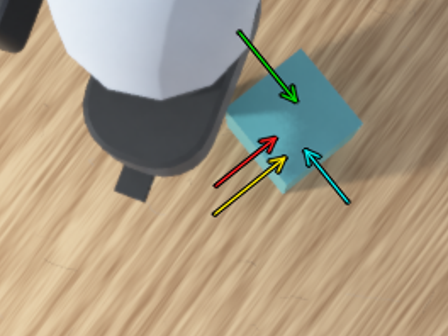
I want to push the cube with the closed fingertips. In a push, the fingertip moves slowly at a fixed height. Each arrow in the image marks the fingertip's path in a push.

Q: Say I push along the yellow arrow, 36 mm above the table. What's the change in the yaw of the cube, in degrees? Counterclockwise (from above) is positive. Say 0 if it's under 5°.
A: 15

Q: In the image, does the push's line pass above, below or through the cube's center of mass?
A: Below it

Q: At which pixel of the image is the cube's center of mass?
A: (291, 124)

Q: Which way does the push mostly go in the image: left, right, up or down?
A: right

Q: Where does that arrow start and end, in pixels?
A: From (214, 214) to (284, 158)
